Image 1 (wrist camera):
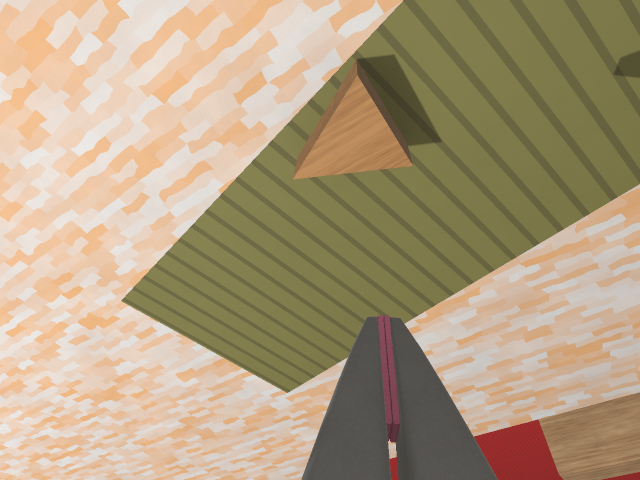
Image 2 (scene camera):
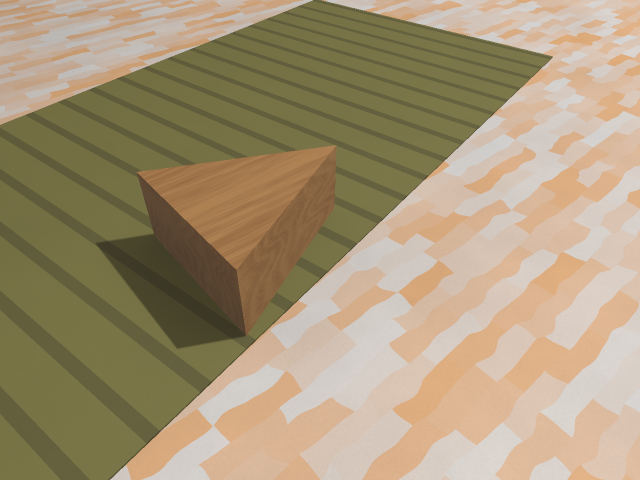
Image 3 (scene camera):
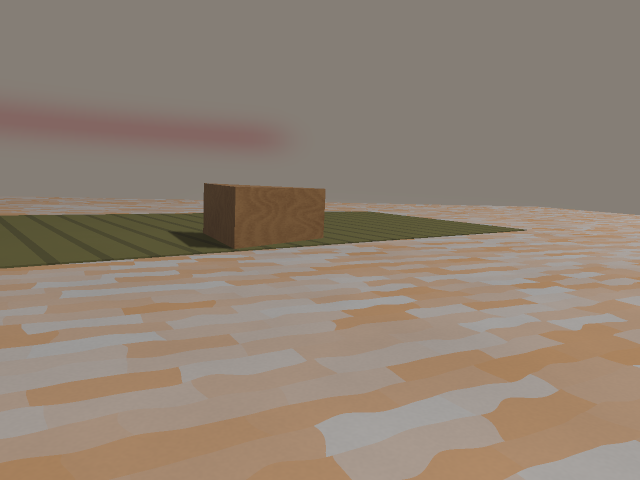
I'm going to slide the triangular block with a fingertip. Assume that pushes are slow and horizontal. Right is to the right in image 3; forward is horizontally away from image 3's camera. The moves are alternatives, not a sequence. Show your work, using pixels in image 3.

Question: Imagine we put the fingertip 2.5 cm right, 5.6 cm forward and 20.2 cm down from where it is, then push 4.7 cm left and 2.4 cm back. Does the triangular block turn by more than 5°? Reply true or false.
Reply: Center of mass: (255, 213)
Path: (284, 227) to (211, 228)
Looking along the push, its line passes 2.3 cm right of the center of mass.
Pushing on the right turns it counterclockwise.
Answer: true

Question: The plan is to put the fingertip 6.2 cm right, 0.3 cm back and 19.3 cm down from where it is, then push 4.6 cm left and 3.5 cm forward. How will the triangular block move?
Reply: Center of mass: (255, 213)
Path: (341, 226) to (268, 217)
Looking along the push, its line passes 1.3 cm right of the center of mass.
Pushing on the right turns it counterclockwise.
Answer: It slides, and turns counterclockwise by about 35° (seen from above).

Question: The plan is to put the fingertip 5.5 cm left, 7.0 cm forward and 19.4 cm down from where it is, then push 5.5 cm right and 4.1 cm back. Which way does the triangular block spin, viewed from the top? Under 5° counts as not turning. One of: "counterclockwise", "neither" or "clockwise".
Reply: Center of mass: (255, 213)
Path: (178, 209) to (242, 217)
The line of the push goes through the center of mass.
The fingertip meets that side 51° from head-on, so it slides along it, and the force ends up right of the center of mass.
That turns it counterclockwise.
Answer: counterclockwise

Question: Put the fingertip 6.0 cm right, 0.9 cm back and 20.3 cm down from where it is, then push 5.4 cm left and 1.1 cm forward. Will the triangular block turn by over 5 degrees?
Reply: Center of mass: (255, 213)
Path: (337, 242) to (246, 236)
Looking along the push, its line passes 2.0 cm left of the center of mass.
Pushing on the left turns it clockwise.
Answer: Yes.
